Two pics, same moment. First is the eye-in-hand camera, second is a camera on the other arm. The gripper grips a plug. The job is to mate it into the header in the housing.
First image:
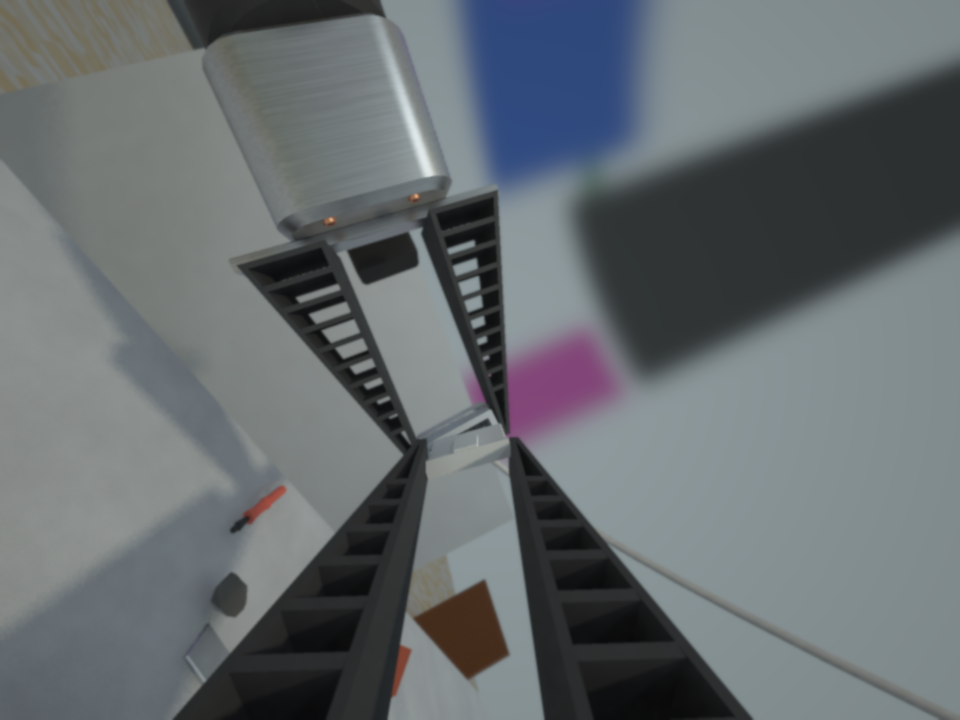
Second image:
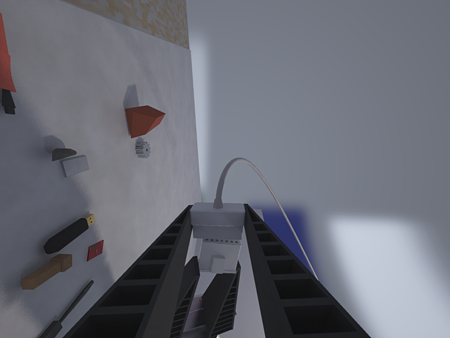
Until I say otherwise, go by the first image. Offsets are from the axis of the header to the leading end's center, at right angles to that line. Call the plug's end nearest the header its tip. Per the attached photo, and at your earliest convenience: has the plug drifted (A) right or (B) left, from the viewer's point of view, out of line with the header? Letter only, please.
A

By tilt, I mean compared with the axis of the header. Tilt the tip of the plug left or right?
Left

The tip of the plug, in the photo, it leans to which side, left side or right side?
right

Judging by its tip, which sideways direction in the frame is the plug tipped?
Right

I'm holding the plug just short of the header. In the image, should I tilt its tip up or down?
Down

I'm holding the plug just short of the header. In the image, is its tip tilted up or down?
Up

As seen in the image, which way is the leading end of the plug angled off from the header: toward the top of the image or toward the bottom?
top

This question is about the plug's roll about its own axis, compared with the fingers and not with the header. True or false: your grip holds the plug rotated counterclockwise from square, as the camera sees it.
True

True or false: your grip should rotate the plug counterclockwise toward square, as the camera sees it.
False

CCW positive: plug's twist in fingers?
+14.7°

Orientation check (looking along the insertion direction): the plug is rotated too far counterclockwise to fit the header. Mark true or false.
False

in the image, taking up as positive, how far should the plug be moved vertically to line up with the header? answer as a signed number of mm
-1.9 mm
